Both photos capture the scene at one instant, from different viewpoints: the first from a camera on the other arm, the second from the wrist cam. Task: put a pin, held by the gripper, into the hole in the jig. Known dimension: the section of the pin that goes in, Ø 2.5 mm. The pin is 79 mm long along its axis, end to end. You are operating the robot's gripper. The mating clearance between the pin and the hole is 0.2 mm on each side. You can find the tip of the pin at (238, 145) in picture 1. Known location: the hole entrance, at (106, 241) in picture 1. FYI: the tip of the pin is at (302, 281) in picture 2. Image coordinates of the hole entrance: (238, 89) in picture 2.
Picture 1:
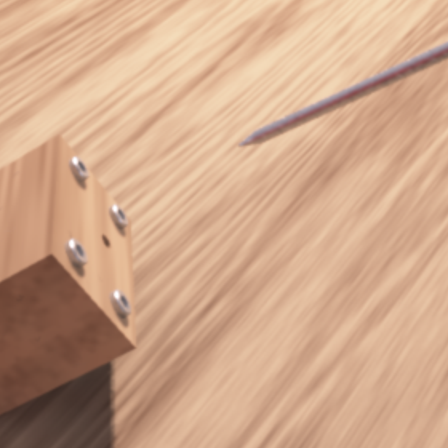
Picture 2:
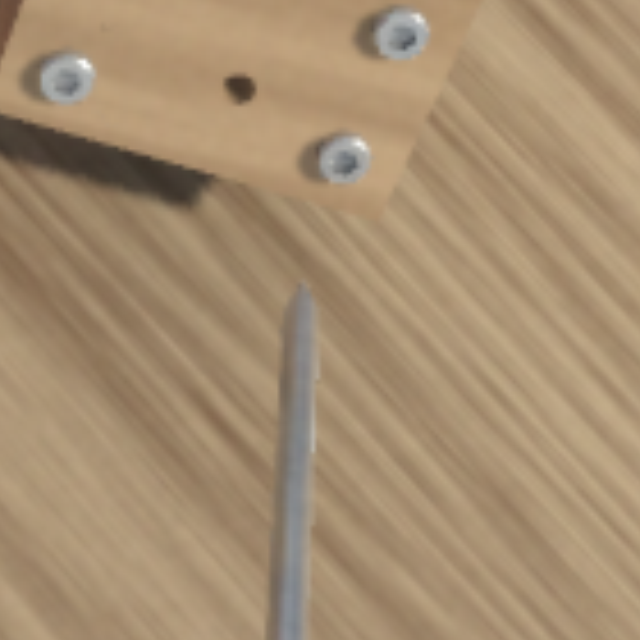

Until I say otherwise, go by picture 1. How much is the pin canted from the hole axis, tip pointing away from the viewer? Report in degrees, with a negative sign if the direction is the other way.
3
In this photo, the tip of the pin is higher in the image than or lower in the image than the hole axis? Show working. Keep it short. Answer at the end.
Tip at (238, 145), hole at (106, 241)
Gap along the axis ≈ 28.8 mm
Pushed straight in, it lands at (98, 222)
Its miss has a component of 20.5 px toward the top of the picture
Scale that way ≈ 5.6 px/mm
Offset = 20.5 / 5.6 = 3.7 mm
So: higher
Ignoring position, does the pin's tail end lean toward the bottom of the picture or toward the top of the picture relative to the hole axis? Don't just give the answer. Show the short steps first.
Tip at (238, 145)
30 mm back along its center line: (409, 67)
If it were straight, that would be at (403, 55)
The difference has a component of 13.5 px toward the bottom of the picture
At about 6.32 px/mm, that's 13.5 / 6.32 = 2.1 mm
Its tail end leans asin(2.1 / 30) = 4° that way, so its tip points toward the top of the picture
So: down
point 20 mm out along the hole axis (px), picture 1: (203, 189)
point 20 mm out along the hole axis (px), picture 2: (247, 227)
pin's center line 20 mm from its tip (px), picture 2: (293, 472)
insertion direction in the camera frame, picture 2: [-0.07, -0.42, 0.90]
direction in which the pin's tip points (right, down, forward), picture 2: [0.02, -0.42, 0.91]
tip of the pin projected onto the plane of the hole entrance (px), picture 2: (280, 74)
